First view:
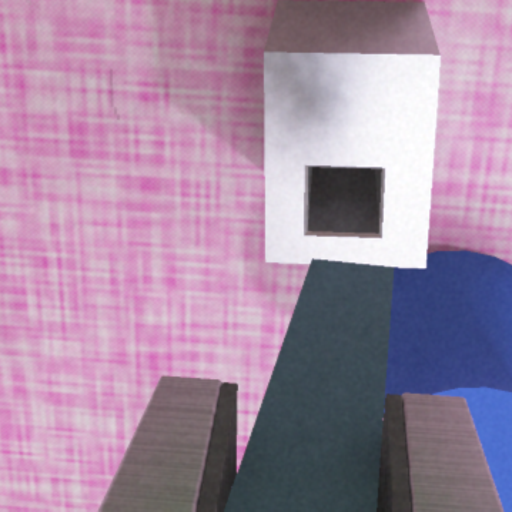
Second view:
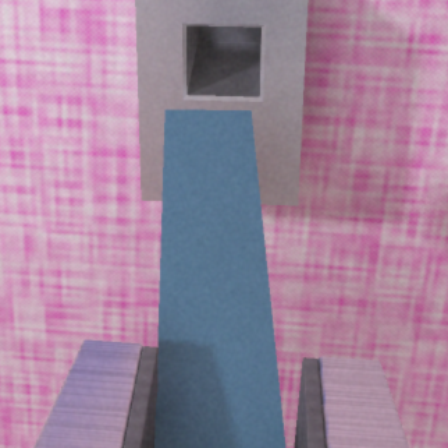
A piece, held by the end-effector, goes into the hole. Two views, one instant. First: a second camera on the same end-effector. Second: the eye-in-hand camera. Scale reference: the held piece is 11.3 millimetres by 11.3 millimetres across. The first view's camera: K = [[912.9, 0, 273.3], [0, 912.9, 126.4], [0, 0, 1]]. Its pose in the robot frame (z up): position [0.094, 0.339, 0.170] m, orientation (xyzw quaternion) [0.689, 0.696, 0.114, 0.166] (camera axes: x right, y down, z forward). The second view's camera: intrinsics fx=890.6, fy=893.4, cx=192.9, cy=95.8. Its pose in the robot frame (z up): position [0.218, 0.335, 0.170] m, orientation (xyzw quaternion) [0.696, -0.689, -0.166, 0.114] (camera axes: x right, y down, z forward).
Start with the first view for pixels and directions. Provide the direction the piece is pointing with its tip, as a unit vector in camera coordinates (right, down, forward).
[0.15, -0.18, 0.97]

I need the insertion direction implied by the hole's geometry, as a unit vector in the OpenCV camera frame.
[0.07, -0.39, 0.92]

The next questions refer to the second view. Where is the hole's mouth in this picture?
[223, 63]

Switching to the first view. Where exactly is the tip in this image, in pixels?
[350, 301]

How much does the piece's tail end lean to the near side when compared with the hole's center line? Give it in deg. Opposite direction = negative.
13

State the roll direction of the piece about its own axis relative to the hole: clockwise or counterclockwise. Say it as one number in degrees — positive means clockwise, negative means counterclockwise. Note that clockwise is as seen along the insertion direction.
2

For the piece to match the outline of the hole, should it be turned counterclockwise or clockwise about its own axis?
Counterclockwise

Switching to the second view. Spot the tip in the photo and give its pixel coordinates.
[206, 143]

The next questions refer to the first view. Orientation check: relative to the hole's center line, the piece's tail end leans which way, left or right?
Left

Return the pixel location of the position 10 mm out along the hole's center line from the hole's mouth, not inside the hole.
[343, 231]

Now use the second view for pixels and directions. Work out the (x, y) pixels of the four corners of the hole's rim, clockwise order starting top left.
[186, 26], [261, 28], [259, 98], [186, 96]

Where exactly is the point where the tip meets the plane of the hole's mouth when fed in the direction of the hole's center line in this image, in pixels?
[217, 64]

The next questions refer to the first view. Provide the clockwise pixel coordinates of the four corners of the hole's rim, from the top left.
[308, 168], [382, 170], [379, 235], [307, 232]

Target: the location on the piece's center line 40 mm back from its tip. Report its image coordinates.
[320, 452]

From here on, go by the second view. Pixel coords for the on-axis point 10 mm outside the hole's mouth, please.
[220, 86]

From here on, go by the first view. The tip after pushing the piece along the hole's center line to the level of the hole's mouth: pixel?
[349, 201]

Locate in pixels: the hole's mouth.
[344, 202]
